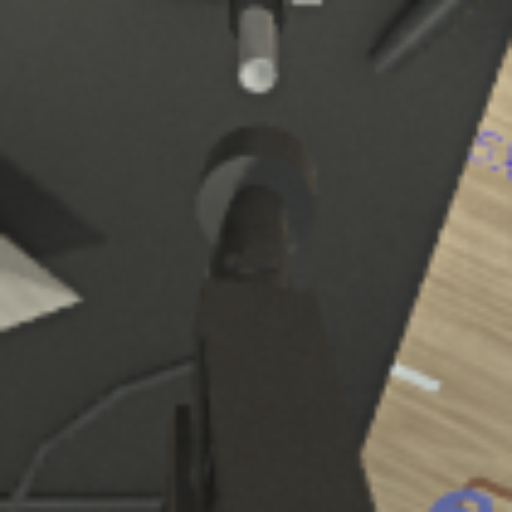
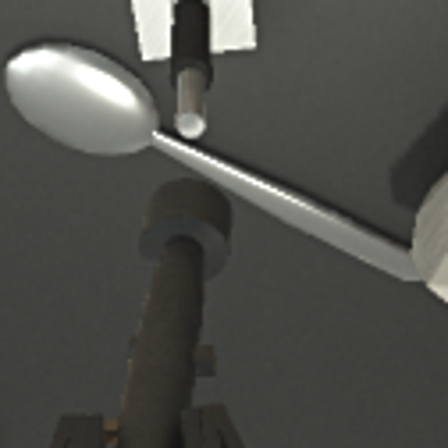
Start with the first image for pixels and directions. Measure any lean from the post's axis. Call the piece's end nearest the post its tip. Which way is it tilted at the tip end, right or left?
right
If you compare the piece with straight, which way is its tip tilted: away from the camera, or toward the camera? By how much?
Away from the camera, 7 degrees
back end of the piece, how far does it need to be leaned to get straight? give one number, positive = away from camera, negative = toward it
+7°
